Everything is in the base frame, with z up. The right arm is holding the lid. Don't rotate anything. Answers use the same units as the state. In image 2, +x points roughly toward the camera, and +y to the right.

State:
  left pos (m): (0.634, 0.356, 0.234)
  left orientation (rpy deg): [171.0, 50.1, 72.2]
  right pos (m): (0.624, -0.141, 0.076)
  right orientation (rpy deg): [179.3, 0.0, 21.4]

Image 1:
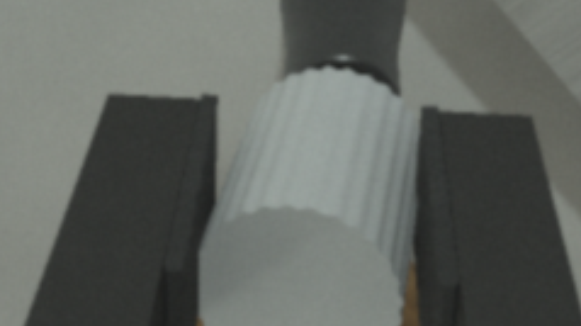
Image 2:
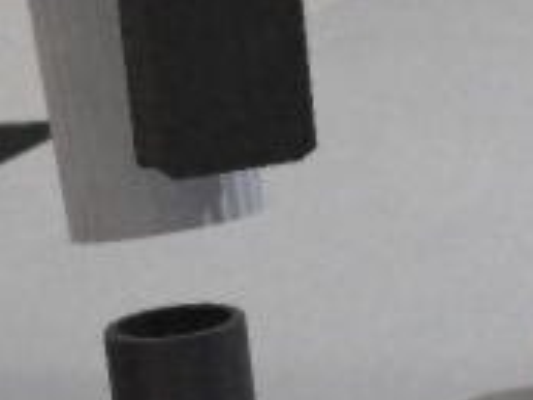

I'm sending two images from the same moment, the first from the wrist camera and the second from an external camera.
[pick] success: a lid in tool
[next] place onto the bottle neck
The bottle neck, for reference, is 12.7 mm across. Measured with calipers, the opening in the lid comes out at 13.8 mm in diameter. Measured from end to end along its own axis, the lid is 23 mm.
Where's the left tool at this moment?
(0.634, 0.356, 0.234)
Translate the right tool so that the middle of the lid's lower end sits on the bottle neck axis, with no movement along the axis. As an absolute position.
(0.625, -0.142, 0.076)
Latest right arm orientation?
[179.3, 0.0, 21.4]
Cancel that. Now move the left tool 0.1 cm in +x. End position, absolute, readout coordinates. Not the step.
(0.635, 0.356, 0.234)
